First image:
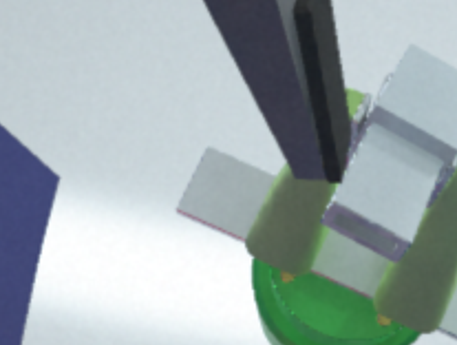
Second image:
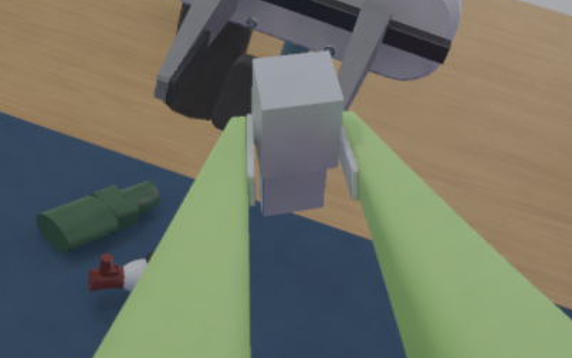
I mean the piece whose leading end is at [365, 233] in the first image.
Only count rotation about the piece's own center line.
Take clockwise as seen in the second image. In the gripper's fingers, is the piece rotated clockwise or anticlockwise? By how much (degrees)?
6° anticlockwise
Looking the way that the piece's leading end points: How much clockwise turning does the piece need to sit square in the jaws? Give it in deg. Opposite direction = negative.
+6
